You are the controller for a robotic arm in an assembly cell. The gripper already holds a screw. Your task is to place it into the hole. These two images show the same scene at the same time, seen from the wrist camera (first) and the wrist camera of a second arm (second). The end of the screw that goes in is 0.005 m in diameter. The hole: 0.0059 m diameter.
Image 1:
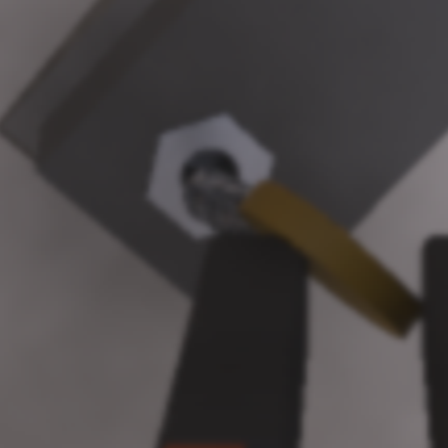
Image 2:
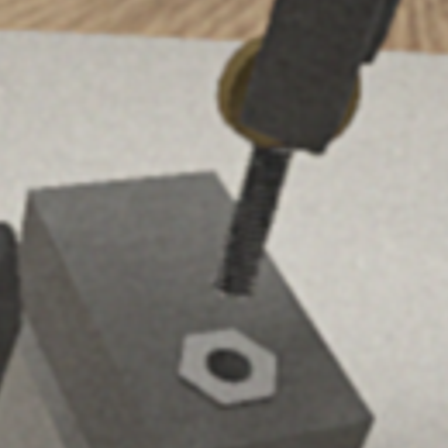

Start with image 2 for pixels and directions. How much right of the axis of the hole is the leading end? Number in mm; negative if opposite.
-2.3
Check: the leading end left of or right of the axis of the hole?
Left
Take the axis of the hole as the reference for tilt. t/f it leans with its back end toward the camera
false
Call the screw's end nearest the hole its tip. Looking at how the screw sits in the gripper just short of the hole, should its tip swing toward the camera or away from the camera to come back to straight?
Its tip should swing 21° away from the camera.
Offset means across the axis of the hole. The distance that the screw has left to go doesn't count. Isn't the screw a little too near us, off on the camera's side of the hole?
Yes
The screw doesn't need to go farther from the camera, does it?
Yes, it does.
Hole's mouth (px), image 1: (210, 177)
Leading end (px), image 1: (206, 194)
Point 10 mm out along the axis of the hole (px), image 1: (218, 210)
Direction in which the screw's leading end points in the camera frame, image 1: [-0.50, -0.26, 0.83]
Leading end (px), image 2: (231, 291)
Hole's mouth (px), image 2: (228, 365)
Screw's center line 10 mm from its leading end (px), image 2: (255, 208)
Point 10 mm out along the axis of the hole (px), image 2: (248, 303)
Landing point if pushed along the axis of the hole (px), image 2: (208, 364)
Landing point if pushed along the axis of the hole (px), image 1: (197, 156)
